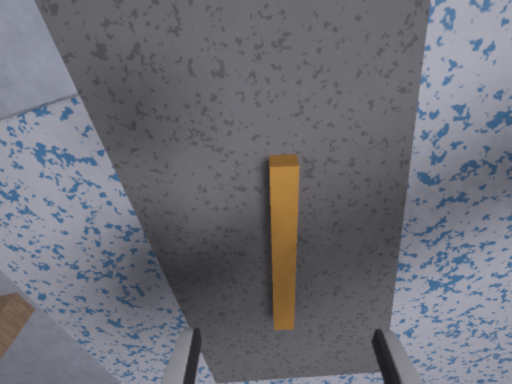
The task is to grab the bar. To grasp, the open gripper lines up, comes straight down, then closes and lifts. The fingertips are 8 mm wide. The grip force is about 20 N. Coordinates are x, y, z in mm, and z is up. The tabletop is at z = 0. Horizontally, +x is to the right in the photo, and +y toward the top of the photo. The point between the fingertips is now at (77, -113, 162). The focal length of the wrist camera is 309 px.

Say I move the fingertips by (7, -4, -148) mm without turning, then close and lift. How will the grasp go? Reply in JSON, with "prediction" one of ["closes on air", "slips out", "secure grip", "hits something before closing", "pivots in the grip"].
{"prediction": "secure grip"}

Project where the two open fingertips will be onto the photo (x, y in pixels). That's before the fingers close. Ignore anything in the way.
(239, 163) and (323, 163)
